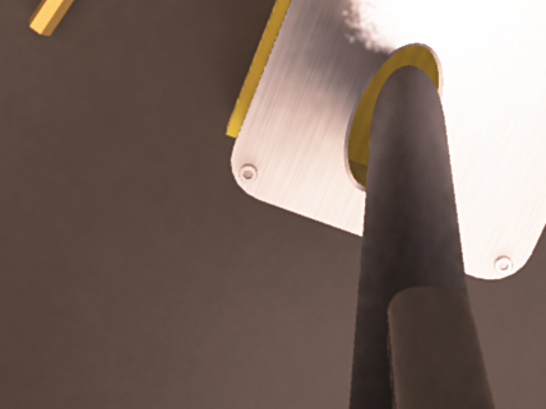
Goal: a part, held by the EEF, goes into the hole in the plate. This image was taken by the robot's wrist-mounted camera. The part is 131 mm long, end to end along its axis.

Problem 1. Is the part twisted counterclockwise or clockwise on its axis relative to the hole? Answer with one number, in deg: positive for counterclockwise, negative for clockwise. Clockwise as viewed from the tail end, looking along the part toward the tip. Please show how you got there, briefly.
Across its tip, its midline runs from (370, 141) to (446, 143)
Matched to the hole, that would run from (373, 128) to (443, 156)
So it's rolled about 22° counterclockwise
Answer: 22

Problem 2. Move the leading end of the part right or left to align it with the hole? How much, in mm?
Left, 1.5 mm

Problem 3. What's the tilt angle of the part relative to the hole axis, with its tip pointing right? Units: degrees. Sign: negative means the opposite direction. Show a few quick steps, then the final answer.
Tip at (408, 142)
50 mm back along its center line: (410, 237)
If it were straight, that would be at (438, 230)
The difference has a component of 28.9 px left
At about 5.41 px/mm, that's 28.9 / 5.41 = 5.3 mm
Its tail end leans asin(5.3 / 50) = 6° that way, so its tip points right
Answer: 6

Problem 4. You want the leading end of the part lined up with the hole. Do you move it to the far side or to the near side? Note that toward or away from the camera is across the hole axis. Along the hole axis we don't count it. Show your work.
Tip at (408, 142), hole at (393, 118)
Gap along the axis ≈ 8.1 mm
Pushed straight in, it lands at (404, 131)
Its miss has a component of 15.5 px to the far side
Scale that way ≈ 3.99 px/mm
Offset = 15.5 / 3.99 = 3.9 mm
Answer: Near side
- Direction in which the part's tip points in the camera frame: [0.08, -0.25, 0.96]
